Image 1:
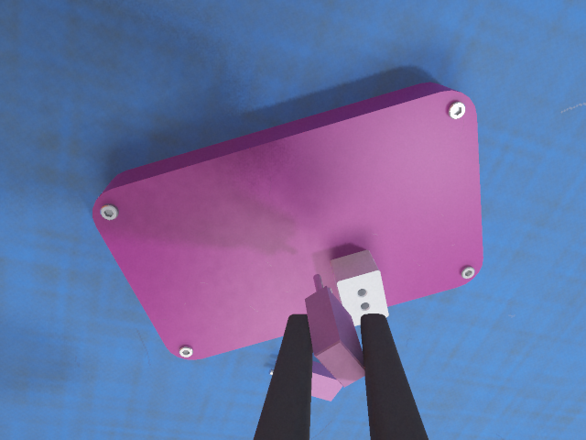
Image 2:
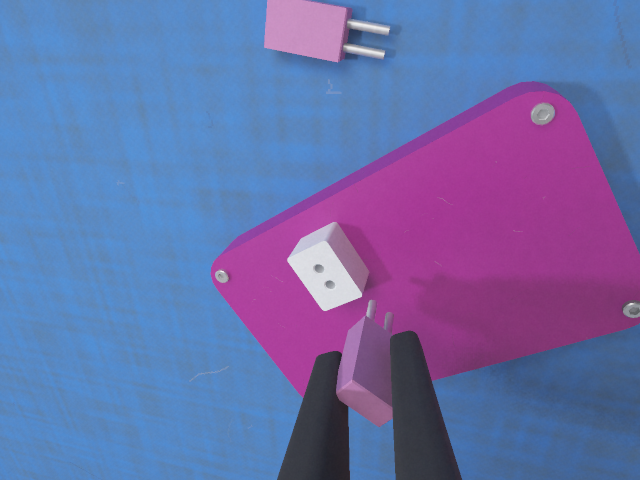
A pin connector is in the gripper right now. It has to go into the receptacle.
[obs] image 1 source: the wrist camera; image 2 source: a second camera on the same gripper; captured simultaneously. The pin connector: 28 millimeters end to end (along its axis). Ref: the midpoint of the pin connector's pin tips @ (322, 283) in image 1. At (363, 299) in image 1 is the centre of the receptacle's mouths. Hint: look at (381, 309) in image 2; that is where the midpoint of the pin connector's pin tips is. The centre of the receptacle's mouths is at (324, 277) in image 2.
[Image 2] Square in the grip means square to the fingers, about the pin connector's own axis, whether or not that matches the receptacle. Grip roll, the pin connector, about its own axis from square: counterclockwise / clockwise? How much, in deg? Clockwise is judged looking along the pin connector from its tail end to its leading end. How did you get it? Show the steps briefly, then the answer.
Across its leading end, its midline runs from (369, 300) to (392, 317)
Square in the fingers, that would run from (376, 297) to (386, 320)
So it's rolled about 31° counterclockwise
Final answer: 31° counterclockwise
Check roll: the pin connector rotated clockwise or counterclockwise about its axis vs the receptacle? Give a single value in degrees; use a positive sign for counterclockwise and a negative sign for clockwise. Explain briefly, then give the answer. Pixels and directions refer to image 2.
Across its leading end, its midline runs from (369, 300) to (392, 317)
Matched to the receptacle, that would run from (373, 298) to (388, 319)
So it's rolled about 20° counterclockwise
Final answer: +20
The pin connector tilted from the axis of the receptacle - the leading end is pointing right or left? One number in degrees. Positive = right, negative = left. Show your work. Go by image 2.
Leading end at (381, 309)
20 mm back along its center line: (371, 371)
If it were straight, that would be at (367, 369)
The difference has a component of 5.0 px right
At about 5.14 px/mm, that's 5.0 / 5.14 = 1.0 mm
Its tail end leans asin(1.0 / 20) = 3° that way, so its leading end points left
Final answer: -3
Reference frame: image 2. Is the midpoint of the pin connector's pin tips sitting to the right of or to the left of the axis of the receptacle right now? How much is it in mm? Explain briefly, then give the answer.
Leading end at (381, 309), receptacle at (324, 277)
Gap along the axis ≈ 3.3 mm
Pushed straight in, it lands at (383, 301)
Its miss has a component of 63.3 px right
Scale that way ≈ 4.12 px/mm
Offset = 63.3 / 4.12 = 15.4 mm
Final answer: 15.4 mm right
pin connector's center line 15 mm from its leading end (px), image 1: (331, 321)
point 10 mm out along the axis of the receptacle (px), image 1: (373, 324)
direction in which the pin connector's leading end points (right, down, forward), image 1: [-0.07, -0.42, 0.90]
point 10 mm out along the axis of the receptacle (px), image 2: (313, 300)
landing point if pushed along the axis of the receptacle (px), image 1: (320, 276)
